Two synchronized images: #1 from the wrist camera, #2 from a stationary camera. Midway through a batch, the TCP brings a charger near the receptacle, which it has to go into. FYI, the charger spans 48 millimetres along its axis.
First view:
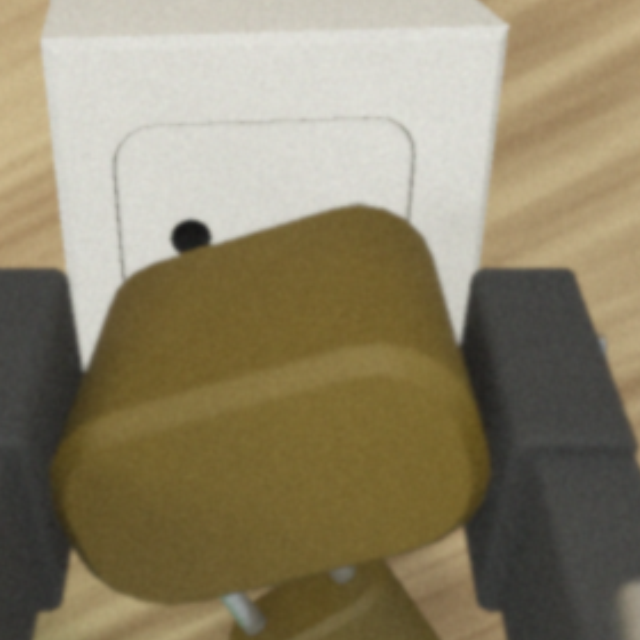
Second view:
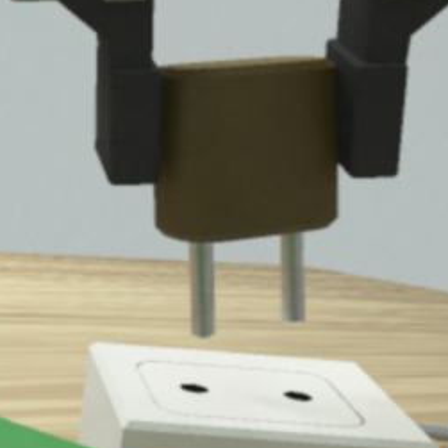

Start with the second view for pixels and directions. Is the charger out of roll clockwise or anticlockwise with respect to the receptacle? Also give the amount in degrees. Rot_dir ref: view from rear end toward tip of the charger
19° anticlockwise
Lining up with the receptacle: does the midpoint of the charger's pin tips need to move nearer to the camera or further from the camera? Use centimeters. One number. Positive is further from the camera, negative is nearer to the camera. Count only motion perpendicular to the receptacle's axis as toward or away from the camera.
-0.4
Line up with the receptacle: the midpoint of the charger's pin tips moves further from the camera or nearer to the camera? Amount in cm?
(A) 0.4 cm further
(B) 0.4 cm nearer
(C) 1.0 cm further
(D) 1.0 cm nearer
B
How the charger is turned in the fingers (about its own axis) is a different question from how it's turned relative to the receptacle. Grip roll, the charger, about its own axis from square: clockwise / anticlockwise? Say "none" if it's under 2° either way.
anticlockwise
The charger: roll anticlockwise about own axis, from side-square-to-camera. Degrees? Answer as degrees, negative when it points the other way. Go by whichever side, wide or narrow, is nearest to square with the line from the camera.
32
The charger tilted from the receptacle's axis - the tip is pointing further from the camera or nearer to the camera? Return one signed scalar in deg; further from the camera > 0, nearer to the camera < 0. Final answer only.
0
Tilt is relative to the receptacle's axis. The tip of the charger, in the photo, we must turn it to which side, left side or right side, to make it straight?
left
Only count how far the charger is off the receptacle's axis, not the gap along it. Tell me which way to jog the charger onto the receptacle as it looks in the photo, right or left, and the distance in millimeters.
Right, 1 millimeter
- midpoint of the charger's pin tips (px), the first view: x=278, y=241
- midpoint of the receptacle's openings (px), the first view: x=266, y=234
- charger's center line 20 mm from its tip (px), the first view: x=274, y=321
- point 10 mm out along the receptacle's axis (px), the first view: x=275, y=270
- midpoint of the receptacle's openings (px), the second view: x=246, y=392
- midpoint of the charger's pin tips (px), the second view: x=249, y=328
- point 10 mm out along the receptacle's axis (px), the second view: x=253, y=338
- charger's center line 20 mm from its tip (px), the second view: x=246, y=220
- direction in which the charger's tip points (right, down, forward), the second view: [0.05, 0.99, 0.13]
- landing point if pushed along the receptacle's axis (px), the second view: x=241, y=384
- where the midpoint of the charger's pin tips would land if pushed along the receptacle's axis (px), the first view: x=267, y=204
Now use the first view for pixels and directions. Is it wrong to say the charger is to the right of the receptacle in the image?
No
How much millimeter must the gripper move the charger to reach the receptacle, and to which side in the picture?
1 mm to the left
